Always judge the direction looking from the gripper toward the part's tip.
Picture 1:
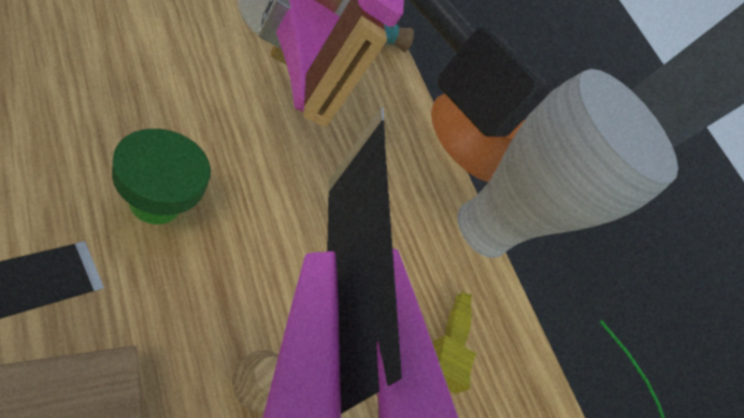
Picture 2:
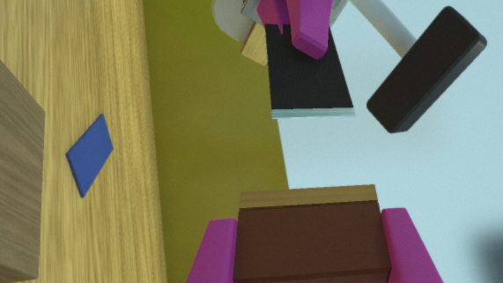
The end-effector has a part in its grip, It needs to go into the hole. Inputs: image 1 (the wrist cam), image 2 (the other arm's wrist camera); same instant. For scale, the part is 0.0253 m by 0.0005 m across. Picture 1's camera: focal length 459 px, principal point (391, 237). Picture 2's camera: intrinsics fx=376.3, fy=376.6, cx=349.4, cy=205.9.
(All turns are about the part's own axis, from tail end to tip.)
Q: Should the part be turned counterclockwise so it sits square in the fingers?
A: Yes
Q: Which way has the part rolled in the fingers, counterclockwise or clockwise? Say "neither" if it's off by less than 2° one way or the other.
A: Clockwise
